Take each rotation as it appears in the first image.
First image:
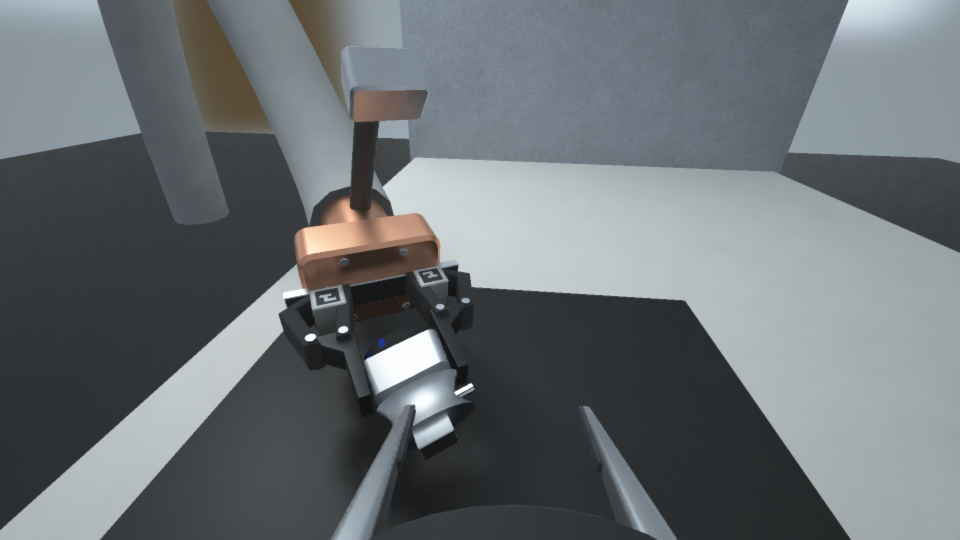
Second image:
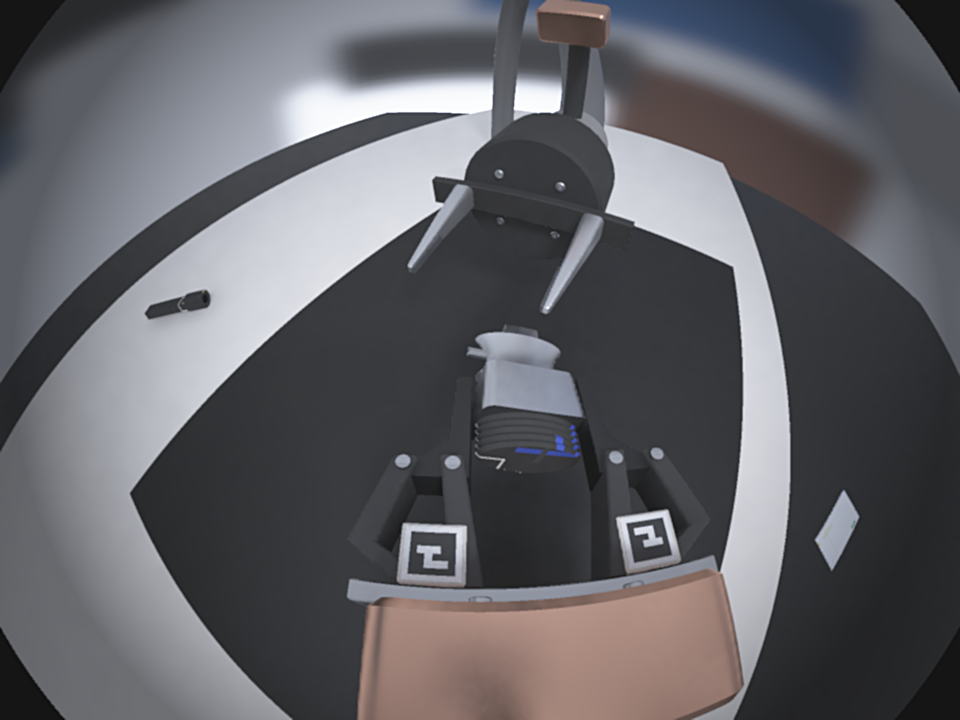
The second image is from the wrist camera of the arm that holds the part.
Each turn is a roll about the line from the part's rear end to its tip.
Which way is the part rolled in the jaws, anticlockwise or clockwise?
Anticlockwise
